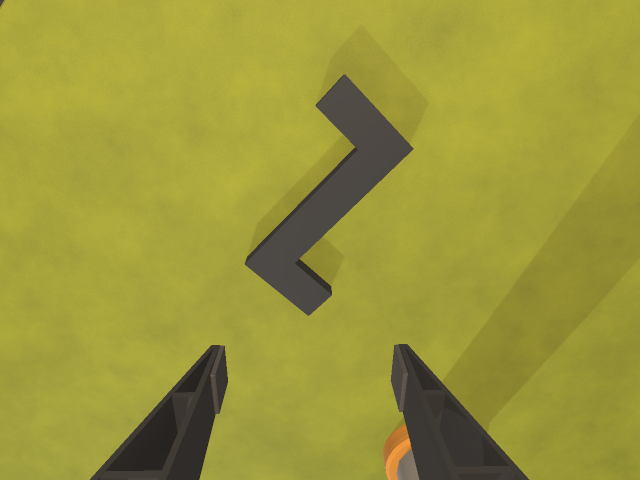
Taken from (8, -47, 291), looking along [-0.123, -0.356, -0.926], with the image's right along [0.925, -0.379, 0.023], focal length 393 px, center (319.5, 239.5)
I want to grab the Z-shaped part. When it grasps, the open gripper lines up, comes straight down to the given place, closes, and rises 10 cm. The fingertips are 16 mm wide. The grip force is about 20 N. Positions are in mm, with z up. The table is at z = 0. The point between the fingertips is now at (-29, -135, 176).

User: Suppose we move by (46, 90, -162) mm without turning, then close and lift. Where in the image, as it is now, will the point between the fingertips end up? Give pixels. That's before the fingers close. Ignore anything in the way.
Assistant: (321, 70)

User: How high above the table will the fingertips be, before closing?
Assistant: 14 mm

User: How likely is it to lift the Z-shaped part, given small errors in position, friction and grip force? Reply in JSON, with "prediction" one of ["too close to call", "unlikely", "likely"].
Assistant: {"prediction": "unlikely"}

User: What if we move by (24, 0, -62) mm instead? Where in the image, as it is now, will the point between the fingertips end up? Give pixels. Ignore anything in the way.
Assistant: (353, 265)

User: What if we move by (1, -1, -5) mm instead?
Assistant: (313, 355)

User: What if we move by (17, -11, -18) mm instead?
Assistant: (357, 340)

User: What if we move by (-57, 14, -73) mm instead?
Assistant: (202, 288)

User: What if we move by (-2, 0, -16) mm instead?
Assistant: (304, 338)

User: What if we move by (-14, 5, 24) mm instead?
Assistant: (262, 415)

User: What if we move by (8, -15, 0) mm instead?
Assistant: (344, 387)

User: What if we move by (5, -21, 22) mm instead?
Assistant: (348, 451)
